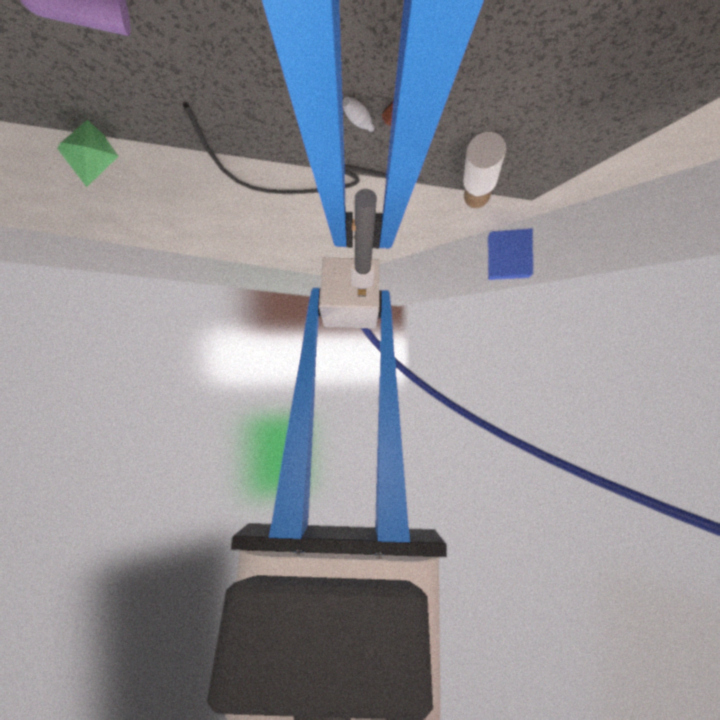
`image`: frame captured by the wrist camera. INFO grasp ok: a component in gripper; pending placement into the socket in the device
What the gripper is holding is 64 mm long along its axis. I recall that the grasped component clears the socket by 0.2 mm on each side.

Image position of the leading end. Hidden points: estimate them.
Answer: (361, 293)

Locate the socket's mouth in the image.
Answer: (361, 295)

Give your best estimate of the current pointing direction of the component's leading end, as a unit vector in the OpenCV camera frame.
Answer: [-0.01, 0.26, 0.97]

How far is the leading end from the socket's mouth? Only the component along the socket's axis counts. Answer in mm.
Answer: 7 mm

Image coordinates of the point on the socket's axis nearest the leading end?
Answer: (362, 288)

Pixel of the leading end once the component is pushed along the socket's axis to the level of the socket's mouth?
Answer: (361, 300)

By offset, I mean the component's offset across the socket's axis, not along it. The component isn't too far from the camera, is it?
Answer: No, it isn't.

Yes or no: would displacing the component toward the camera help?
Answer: No

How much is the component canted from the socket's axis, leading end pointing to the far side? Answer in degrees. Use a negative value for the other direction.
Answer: 0

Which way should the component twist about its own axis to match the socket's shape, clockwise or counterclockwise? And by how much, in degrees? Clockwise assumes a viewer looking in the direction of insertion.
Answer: Can't tell exactly from this view: probably between 13° clockwise and 18° counterclockwise. I'd look again from closer, or from another side.

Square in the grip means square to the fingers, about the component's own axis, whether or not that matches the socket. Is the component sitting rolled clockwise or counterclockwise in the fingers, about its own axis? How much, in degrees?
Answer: Unclear from this view: probably between 23° clockwise and 9° counterclockwise. A closer look or another angle would help.

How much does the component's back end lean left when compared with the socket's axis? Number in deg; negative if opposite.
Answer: 0
